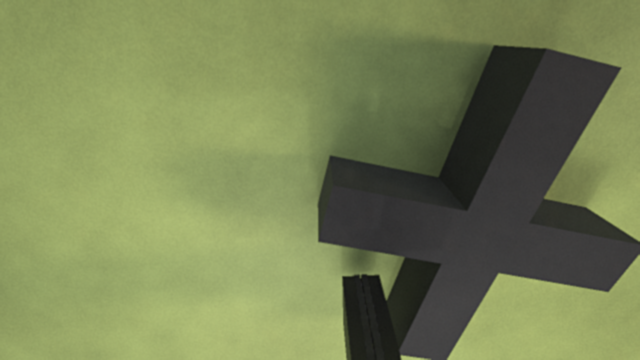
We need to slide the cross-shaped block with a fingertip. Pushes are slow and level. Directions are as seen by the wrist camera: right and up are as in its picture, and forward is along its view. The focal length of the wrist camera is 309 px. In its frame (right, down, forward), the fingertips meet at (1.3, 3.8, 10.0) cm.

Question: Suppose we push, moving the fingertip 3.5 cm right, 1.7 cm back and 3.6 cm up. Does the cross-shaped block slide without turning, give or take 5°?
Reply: No

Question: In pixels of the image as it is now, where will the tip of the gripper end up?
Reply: (498, 189)

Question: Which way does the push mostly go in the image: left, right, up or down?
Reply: right

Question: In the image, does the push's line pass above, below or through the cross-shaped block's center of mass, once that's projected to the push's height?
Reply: Above it

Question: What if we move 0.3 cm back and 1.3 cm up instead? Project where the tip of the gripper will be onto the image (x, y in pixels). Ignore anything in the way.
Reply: (361, 262)
